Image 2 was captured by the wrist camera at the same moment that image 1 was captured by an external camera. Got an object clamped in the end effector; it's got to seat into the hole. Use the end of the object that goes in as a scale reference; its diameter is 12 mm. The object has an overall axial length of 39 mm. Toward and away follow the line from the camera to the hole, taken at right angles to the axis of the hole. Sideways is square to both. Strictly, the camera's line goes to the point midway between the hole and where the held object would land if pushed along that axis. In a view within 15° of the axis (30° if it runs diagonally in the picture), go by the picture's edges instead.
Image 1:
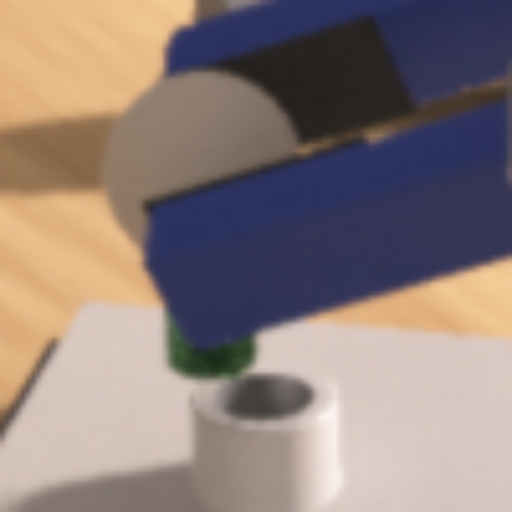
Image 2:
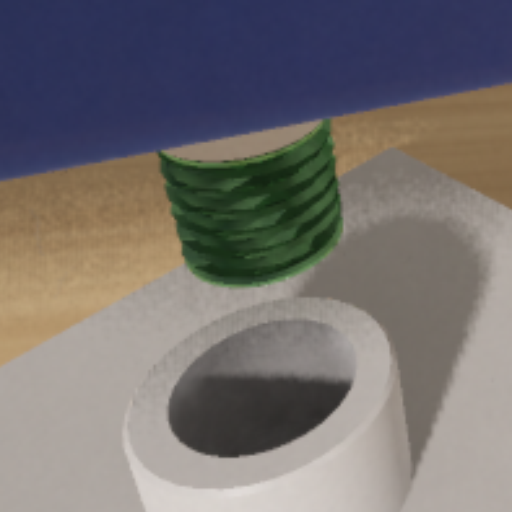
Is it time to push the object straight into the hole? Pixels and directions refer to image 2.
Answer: No. Move the object 2 mm to the left and 7 mm nearer to the camera. Then slide it straight in.
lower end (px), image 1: [212, 361]
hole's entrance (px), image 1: [264, 396]
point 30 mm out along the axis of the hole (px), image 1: [258, 187]
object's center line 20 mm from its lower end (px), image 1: [205, 221]
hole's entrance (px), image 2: [265, 382]
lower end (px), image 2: [267, 240]
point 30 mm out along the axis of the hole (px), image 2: [186, 44]
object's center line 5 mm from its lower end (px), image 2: [257, 190]
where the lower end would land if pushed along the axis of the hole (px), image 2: [281, 310]
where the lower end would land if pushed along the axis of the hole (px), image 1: [214, 413]
